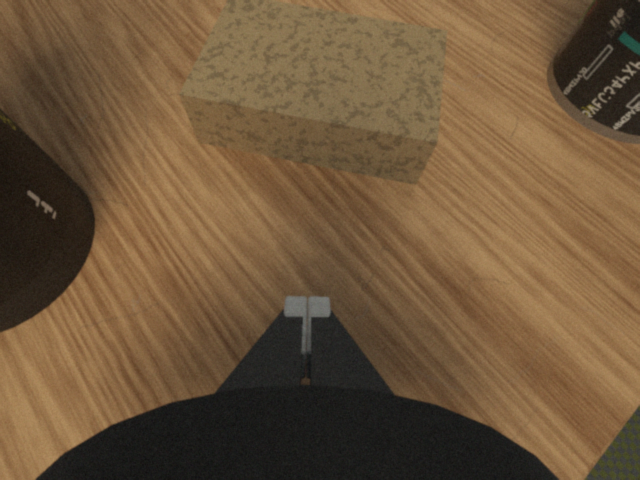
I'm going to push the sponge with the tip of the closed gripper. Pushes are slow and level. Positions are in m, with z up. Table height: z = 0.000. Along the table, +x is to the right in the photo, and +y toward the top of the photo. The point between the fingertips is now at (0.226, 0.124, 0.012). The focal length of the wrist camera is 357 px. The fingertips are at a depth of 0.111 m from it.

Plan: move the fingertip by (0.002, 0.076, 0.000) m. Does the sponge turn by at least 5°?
No.

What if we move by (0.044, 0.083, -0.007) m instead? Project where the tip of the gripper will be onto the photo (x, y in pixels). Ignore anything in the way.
(411, 121)

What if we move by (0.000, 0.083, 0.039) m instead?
(312, 9)
